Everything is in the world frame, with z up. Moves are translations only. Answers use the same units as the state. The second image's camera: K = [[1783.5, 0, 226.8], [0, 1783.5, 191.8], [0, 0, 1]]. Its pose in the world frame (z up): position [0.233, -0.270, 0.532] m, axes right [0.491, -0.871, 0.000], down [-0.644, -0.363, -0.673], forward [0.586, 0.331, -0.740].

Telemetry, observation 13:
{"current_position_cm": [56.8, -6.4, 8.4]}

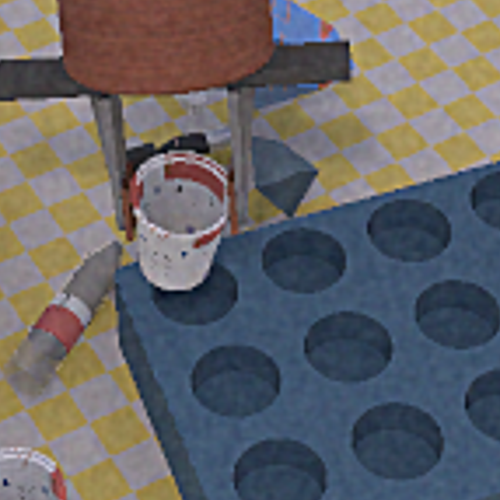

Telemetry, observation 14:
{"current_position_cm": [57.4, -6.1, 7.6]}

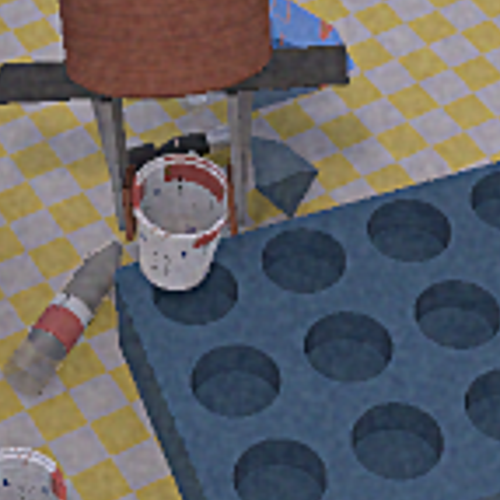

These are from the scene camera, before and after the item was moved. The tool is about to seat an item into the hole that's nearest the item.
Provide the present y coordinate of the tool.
-6.1 cm

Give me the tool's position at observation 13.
[56.8, -6.4, 8.4]

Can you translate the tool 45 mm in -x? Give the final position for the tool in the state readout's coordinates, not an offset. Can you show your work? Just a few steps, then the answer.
Now at [57.4, -6.1, 7.6]
Move by [-4.5, 0.0, 0.0]
x: 57.4 - 4.5 = 52.9
y: -6.1 + 0.0 = -6.1
z: 7.6 + 0.0 = 7.6
Answer: [52.9, -6.1, 7.6]
